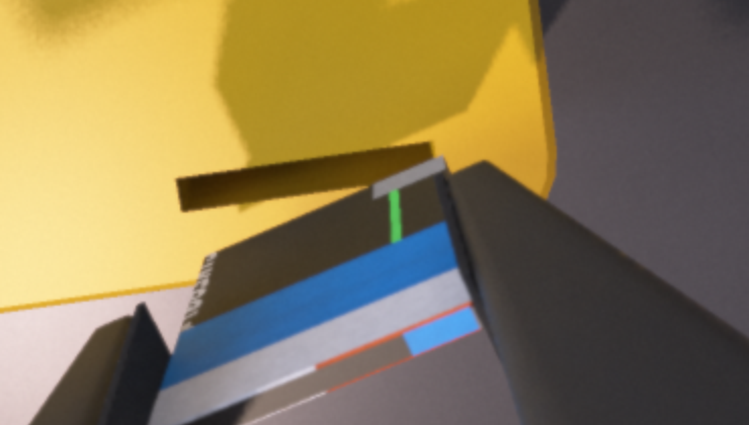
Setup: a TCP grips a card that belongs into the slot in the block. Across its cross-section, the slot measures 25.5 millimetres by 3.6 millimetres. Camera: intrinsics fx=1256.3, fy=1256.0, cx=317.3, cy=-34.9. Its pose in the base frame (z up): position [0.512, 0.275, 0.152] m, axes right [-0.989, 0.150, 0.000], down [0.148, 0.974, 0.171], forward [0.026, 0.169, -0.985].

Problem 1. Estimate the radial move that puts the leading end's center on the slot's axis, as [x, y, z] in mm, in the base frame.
[1.8, -1.3, 0.0]
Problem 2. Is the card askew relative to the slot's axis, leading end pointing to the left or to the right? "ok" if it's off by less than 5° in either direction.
ok
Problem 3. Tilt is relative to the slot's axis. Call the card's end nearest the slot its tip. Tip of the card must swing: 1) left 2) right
1
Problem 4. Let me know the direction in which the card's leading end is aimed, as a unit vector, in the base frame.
[-0.04, 0.02, -1.00]
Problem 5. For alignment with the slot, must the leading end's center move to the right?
No
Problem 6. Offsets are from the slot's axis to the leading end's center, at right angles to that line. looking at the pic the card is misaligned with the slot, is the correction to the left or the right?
to the left
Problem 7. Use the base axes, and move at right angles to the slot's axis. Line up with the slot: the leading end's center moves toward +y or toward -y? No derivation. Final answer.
-y
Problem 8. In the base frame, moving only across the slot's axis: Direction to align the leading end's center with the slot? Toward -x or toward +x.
+x
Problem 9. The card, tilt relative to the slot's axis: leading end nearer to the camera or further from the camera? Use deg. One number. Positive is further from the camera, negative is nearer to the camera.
0.8
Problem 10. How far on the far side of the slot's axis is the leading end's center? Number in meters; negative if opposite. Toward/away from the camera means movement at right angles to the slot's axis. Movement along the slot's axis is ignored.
0.0010
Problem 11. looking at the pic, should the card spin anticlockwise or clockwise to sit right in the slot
clockwise
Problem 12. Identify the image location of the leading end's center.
(327, 215)
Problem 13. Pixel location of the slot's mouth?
(306, 176)
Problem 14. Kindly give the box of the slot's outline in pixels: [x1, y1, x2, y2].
[174, 140, 438, 213]
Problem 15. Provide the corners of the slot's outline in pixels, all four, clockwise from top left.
(174, 178), (433, 140), (438, 175), (181, 213)
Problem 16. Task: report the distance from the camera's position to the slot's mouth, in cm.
12.4 cm
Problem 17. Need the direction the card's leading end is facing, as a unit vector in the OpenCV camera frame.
[0.04, -0.16, 0.99]
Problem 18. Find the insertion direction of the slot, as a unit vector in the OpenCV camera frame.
[0.00, -0.17, 0.99]
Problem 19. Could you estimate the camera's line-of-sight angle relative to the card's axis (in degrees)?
20.4°
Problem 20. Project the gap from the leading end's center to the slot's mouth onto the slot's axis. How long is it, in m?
0.0075 m
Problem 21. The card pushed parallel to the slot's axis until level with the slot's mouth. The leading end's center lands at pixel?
(326, 187)
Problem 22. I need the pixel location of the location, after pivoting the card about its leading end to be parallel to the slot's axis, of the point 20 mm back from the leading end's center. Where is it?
(329, 311)
